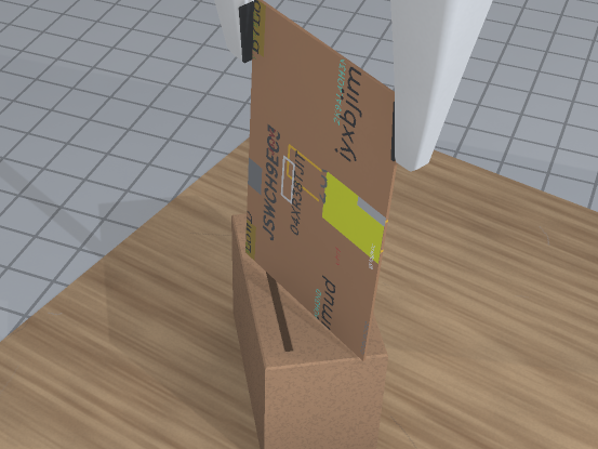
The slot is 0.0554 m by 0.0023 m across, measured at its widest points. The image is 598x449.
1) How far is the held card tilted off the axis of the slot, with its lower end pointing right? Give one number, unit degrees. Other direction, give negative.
-2

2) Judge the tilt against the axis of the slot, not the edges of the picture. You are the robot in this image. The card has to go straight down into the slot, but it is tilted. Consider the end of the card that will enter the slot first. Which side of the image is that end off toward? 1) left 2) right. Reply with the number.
1

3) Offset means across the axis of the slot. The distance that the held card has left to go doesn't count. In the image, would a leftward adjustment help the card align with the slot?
Yes

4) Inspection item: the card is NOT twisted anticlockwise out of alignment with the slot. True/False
False

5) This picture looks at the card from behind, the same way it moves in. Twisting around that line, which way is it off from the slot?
Counterclockwise.

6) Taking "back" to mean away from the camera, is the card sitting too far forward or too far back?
too far forward

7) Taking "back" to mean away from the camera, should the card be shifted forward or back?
back

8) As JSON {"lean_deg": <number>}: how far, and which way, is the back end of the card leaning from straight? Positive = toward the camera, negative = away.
{"lean_deg": 2}

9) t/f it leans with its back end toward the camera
true

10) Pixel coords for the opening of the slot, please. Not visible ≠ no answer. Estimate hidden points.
(272, 284)

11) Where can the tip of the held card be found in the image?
(302, 304)

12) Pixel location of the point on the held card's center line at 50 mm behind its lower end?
(315, 167)

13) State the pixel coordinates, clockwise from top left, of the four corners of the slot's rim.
(254, 225), (262, 225), (293, 350), (285, 351)

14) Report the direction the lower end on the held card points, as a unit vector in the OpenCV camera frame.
[-0.04, 0.71, 0.70]

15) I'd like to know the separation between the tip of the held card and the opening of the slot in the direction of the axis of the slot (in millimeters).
2 mm

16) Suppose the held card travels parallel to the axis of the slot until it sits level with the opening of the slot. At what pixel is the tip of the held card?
(302, 309)

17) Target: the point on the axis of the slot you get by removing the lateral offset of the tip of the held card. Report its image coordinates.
(273, 278)
